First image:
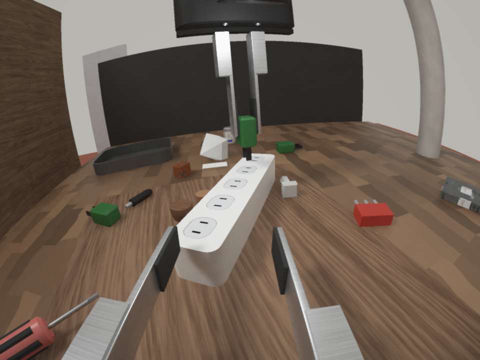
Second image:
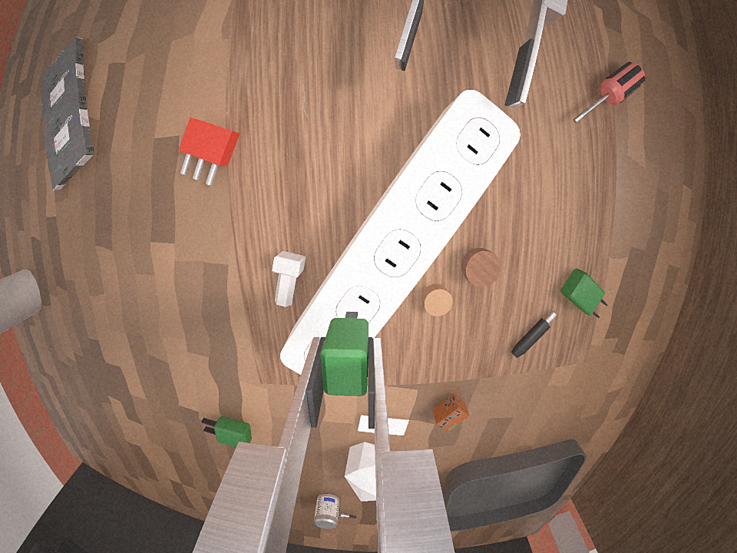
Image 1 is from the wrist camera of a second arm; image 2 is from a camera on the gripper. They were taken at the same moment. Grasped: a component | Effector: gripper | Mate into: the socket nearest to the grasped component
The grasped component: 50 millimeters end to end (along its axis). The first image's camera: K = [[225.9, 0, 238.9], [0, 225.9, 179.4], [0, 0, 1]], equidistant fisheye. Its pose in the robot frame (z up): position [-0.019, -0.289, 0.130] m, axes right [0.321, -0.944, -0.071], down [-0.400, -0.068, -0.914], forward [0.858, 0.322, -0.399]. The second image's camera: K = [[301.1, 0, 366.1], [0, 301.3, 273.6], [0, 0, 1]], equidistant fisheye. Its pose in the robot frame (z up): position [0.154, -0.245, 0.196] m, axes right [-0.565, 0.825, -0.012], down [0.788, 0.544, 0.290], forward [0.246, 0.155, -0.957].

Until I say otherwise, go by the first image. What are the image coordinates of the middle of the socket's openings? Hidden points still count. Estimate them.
(246, 169)
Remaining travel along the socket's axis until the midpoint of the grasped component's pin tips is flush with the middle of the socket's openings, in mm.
11.6 mm
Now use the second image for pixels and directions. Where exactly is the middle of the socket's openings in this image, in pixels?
(357, 307)
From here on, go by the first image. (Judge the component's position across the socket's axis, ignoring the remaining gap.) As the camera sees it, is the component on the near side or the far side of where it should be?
the far side
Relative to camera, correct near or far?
Near
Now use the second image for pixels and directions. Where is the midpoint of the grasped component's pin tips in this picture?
(352, 323)
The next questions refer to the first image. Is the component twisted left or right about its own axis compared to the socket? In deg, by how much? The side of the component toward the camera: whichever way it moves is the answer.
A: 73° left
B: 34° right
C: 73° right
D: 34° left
B
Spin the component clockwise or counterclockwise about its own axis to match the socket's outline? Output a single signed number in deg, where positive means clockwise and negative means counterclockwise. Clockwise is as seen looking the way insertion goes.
+34
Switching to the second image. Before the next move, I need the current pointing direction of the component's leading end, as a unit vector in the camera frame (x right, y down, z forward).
[0.03, -0.30, 0.95]
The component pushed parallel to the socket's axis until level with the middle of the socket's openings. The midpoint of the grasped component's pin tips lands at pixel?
(353, 314)
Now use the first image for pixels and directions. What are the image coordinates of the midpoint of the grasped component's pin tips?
(247, 159)
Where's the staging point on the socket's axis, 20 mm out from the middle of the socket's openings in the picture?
(245, 153)
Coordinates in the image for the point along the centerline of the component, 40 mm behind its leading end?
(245, 125)
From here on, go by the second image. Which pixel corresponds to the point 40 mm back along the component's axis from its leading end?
(345, 363)
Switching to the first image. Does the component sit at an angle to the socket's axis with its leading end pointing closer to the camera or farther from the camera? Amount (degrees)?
Closer, 1°
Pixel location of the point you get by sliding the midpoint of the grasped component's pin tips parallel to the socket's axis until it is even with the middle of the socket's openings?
(247, 168)
